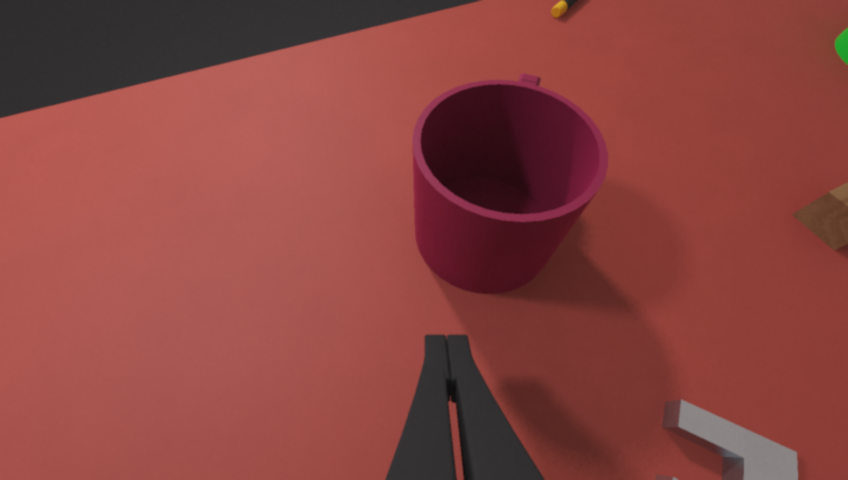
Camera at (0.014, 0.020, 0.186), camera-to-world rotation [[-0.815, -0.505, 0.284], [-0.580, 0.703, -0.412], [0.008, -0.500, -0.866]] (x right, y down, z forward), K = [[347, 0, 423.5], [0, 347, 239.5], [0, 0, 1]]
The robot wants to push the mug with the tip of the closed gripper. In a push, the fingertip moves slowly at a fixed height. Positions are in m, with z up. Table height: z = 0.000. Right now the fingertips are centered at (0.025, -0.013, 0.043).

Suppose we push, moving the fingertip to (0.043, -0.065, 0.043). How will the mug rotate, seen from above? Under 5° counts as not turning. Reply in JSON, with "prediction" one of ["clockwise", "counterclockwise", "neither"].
{"prediction": "neither"}

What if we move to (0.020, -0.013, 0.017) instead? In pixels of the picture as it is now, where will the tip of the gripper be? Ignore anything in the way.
(451, 364)

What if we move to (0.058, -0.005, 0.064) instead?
(364, 297)

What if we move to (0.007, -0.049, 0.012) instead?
(511, 321)

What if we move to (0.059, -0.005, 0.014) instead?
(377, 331)

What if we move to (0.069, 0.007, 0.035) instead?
(336, 326)

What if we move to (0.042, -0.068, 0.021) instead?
(475, 251)

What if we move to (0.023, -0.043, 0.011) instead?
(477, 314)

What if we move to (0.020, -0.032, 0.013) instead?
(473, 333)
